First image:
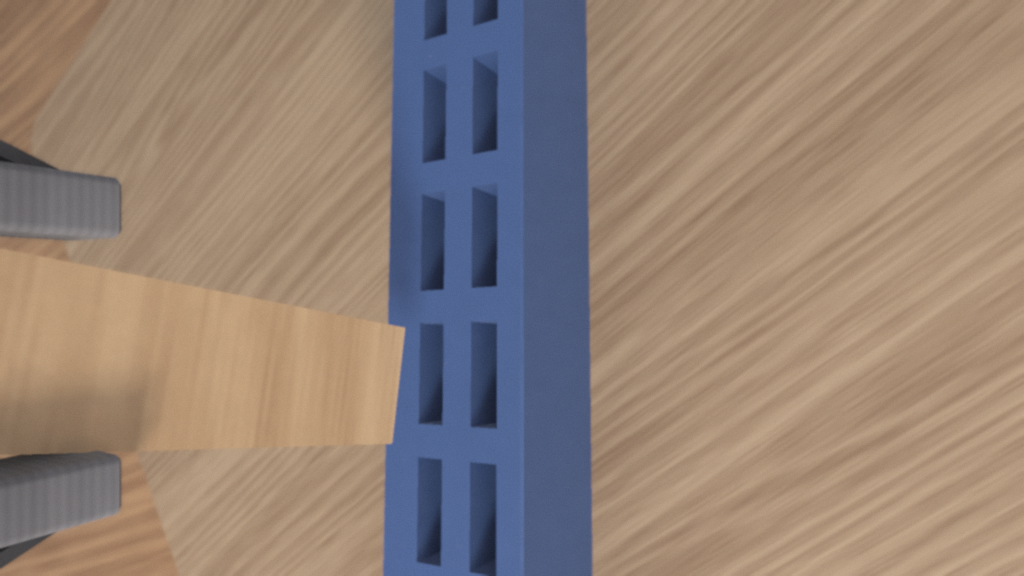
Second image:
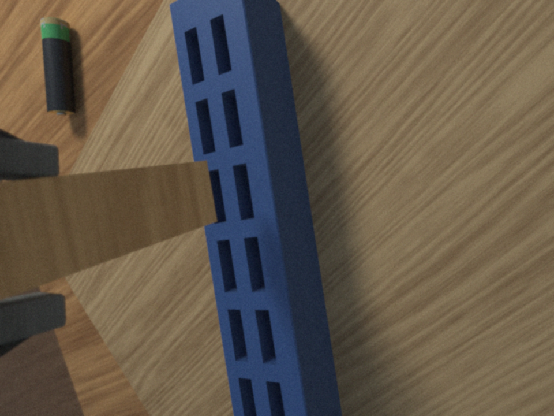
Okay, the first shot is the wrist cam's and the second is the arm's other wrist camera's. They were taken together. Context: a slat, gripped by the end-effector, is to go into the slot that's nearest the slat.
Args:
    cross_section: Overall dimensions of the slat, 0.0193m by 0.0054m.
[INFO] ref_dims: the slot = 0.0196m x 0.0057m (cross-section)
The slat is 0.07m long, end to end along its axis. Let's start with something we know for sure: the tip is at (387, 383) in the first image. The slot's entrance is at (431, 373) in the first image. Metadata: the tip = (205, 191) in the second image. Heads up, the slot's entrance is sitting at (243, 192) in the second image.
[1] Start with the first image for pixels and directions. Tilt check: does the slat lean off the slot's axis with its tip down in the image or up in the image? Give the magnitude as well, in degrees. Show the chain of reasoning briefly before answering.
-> Tip at (387, 383)
50 mm back along its center line: (77, 358)
If it were straight, that would be at (75, 400)
The difference has a component of 42.2 px up in the image
At about 9.47 px/mm, that's 42.2 / 9.47 = 4.5 mm
Its back end leans asin(4.5 / 50) = 5° that way, so its tip points down in the image
=> Down, 5°

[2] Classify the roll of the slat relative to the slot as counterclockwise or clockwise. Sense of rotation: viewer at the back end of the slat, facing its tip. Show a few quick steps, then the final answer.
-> Across its tip, its midline runs from (380, 441) to (393, 327)
Matched to the slot, that would run from (382, 442) to (391, 327)
So it's rolled about 3° clockwise
=> Clockwise

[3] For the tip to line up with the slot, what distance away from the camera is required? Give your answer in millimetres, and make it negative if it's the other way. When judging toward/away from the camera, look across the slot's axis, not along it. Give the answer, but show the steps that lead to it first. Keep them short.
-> The first image: tip at (387, 383), slot at (431, 373)
The second image: tip at (205, 191), slot at (243, 192)
Let g be the gap along the axis, d the offset away from the first image's camera, and s the offset downward in the first image
s ≈ 1.6 mm
In the first image it looks 7.4 mm out along the axis: 0.6 g + 0.8 d - 0.01 s = 7.4
In the second image it looks 11.8 mm out along the axis: 0.54 g - 0.83 d + 0.09 s = 11.8
Solving: g = 16.6 mm, d = -3.2 mm
=> 3.2

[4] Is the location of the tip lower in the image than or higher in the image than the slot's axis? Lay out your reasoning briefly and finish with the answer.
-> Tip at (387, 383), slot at (431, 373)
Gap along the axis ≈ 16.6 mm
Pushed straight in, it lands at (444, 380)
Its miss has a component of 8.2 px down in the image
Scale that way ≈ 5.25 px/mm
Offset = 8.2 / 5.25 = 1.6 mm
=> Lower

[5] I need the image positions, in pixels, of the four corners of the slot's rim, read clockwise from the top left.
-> (420, 323), (443, 322), (442, 425), (418, 423)

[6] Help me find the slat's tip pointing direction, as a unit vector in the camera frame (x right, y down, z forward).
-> [0.51, 0.18, 0.84]

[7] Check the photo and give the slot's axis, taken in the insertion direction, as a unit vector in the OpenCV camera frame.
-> [0.50, 0.09, 0.86]

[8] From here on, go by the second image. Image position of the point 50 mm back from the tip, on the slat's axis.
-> (48, 228)

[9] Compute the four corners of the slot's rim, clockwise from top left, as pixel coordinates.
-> (232, 165), (245, 162), (254, 218), (241, 220)

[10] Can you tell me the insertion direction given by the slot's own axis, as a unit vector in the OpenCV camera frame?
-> [0.47, -0.09, 0.88]

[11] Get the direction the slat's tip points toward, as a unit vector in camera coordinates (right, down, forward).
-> [0.45, -0.17, 0.88]

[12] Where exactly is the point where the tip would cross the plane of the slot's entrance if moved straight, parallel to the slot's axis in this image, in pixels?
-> (235, 189)

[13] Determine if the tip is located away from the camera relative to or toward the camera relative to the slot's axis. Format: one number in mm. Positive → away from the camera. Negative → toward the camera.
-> 3.3

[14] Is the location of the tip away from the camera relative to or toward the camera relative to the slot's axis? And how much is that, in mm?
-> Away, 3.3 mm
